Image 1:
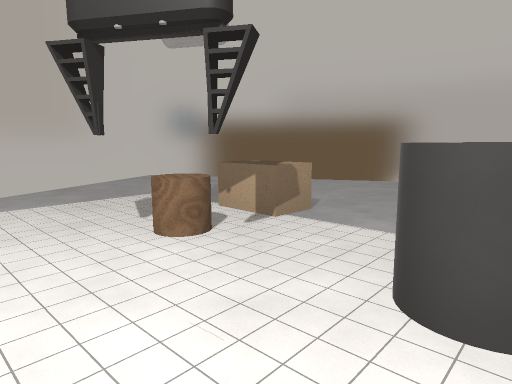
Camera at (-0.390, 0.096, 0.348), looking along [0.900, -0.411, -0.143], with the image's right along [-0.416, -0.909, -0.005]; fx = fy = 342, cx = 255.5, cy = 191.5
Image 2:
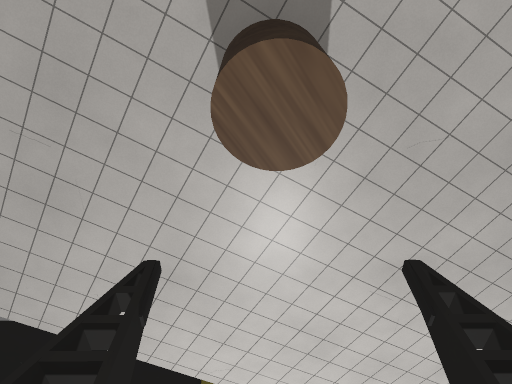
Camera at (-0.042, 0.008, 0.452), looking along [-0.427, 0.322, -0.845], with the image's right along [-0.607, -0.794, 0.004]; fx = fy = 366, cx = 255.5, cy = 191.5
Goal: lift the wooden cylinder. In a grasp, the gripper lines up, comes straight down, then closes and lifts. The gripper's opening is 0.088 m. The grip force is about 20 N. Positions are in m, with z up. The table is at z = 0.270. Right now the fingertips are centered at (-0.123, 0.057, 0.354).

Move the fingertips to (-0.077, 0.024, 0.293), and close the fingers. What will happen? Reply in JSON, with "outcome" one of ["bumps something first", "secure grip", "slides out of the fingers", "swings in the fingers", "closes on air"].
{"outcome": "secure grip"}
